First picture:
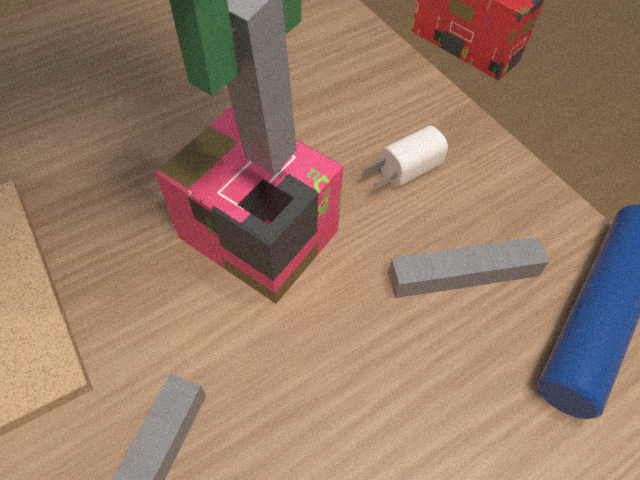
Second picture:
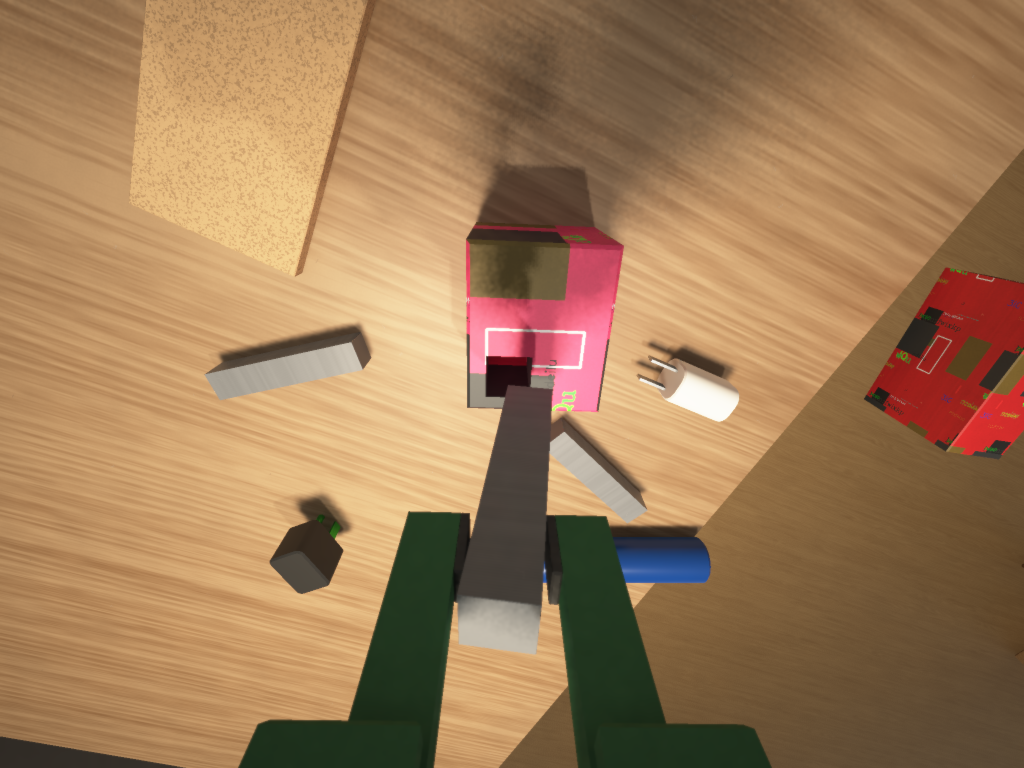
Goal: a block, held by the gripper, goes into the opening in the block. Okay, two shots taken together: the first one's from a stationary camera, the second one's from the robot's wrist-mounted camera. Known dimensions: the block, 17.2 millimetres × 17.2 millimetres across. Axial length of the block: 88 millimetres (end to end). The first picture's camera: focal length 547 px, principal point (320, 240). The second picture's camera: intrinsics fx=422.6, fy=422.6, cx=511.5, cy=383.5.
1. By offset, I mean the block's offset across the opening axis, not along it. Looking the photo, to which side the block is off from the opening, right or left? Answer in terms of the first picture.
Right

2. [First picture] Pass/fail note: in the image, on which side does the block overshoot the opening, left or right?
Right

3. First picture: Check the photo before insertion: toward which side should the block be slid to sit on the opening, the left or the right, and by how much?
The left, 5 mm

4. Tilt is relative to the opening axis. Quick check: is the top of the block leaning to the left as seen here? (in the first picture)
Yes.

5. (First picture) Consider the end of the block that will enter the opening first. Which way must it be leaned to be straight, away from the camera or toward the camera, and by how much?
Toward the camera, 6°

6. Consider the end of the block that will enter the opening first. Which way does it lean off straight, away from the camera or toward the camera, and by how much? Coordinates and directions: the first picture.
Away from the camera, 6°

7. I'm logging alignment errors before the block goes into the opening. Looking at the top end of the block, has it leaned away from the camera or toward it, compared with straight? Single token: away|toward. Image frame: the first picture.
toward

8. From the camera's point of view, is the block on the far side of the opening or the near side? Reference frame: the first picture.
The far side

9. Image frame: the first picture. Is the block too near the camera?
No
